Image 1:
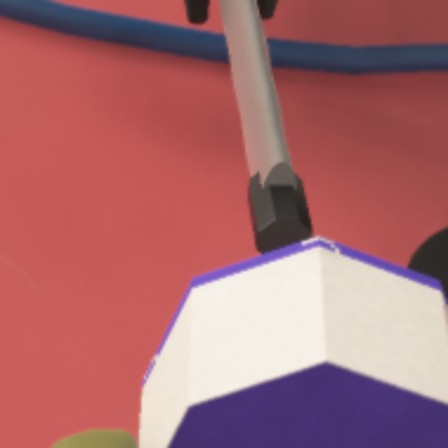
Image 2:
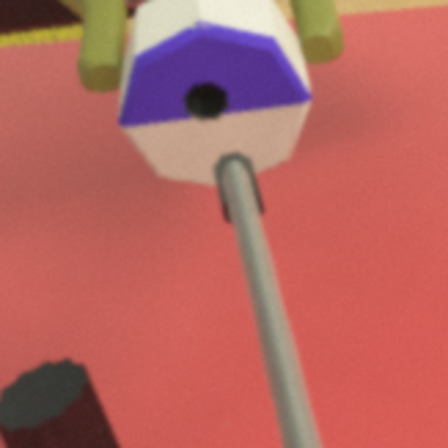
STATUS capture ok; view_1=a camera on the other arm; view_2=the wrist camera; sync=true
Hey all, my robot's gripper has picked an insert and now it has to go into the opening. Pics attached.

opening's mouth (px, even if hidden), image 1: (324, 349)
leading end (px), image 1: (284, 241)
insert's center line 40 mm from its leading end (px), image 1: (241, 18)
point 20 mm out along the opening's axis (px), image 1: (316, 212)
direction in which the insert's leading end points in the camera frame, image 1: [0.16, 0.58, -0.80]
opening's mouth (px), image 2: (206, 101)
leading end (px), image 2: (233, 168)
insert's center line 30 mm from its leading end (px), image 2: (278, 351)
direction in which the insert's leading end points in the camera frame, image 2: [-0.11, -0.39, 0.91]
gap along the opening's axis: 15 mm
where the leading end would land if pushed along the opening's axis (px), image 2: (227, 99)
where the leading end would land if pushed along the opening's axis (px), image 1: (288, 350)
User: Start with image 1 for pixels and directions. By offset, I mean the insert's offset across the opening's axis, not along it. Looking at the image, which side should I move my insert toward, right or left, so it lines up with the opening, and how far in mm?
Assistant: Right, 3 mm
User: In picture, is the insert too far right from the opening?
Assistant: No
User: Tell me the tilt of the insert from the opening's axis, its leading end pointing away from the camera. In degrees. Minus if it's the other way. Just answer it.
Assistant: 1
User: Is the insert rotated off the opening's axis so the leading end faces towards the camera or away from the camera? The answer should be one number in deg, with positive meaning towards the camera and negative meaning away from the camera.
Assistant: -1
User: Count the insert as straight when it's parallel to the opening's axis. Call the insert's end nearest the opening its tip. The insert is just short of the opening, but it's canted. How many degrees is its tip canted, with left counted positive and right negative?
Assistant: -5°
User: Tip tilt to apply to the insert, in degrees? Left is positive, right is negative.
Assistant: +5°
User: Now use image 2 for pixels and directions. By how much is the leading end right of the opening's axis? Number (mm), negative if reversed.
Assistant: 3
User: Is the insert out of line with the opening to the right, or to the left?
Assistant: right
